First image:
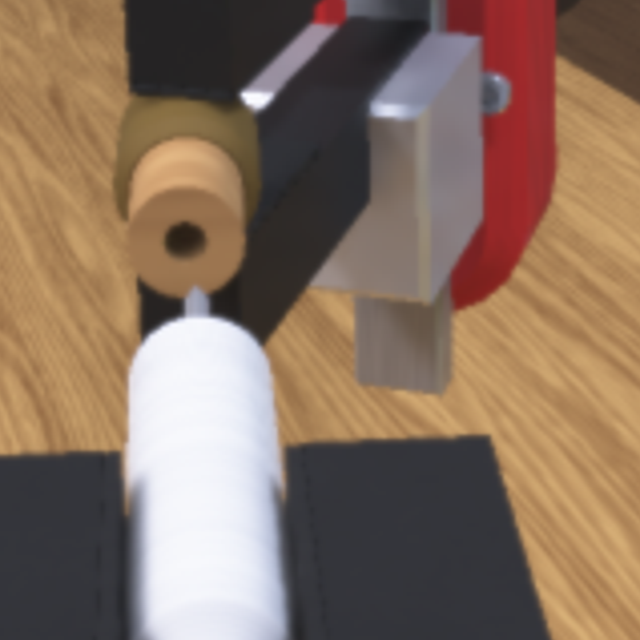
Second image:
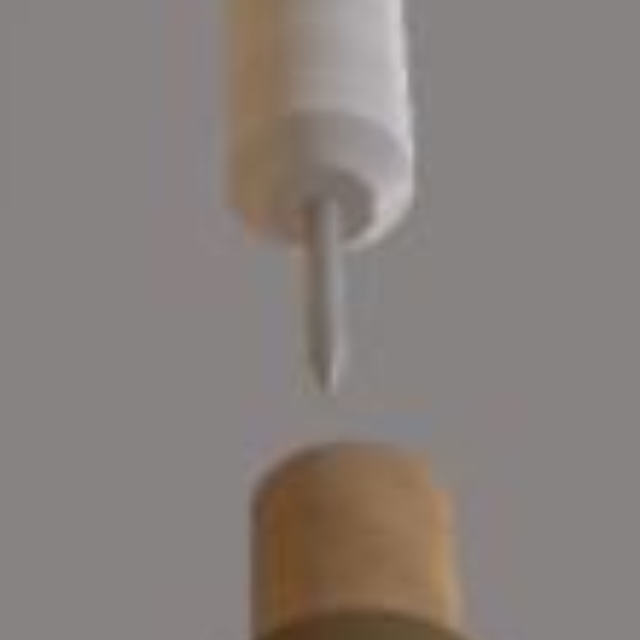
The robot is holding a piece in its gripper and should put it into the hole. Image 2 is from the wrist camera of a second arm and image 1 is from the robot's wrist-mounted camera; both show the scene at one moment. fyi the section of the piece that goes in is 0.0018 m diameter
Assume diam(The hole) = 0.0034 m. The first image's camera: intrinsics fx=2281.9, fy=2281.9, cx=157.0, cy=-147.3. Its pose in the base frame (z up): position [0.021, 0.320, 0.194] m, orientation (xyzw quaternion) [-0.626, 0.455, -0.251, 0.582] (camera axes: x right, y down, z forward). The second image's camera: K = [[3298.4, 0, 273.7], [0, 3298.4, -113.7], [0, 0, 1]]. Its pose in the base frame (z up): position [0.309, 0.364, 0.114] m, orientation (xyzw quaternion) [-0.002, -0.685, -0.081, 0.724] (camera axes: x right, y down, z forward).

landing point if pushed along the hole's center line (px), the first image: x=196, y=250
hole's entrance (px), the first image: x=185, y=242
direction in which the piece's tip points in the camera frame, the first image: [0.00, -0.23, 0.97]
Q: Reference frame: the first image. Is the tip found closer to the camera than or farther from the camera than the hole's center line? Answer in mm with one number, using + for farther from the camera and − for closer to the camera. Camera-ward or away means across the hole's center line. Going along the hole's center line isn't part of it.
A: +1
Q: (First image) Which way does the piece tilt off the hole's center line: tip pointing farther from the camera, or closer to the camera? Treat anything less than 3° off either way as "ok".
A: ok
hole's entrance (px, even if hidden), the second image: x=349, y=514
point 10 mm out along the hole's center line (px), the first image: x=183, y=296
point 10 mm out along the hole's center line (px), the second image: x=341, y=367
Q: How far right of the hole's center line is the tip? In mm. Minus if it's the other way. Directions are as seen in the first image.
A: +1
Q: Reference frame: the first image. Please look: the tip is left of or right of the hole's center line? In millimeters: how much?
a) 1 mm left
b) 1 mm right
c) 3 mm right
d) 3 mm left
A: b
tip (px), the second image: x=328, y=398
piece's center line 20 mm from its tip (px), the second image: x=317, y=131
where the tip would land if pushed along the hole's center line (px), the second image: x=332, y=501
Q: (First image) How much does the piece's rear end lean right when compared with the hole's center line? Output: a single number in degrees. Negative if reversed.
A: +1
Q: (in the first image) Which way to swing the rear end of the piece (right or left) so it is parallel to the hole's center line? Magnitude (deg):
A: 1° left
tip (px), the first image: x=196, y=288
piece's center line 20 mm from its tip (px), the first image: x=201, y=412
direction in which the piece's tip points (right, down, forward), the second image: [0.01, 0.57, -0.82]
